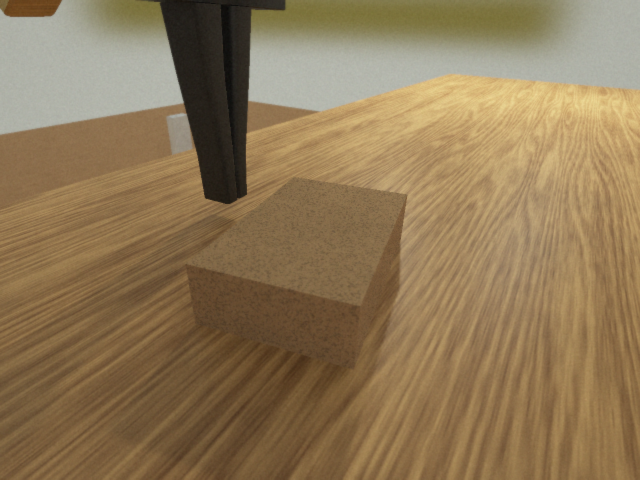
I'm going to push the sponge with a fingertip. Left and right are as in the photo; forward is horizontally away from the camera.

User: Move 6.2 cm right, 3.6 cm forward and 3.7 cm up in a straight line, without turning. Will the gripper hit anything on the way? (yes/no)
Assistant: no
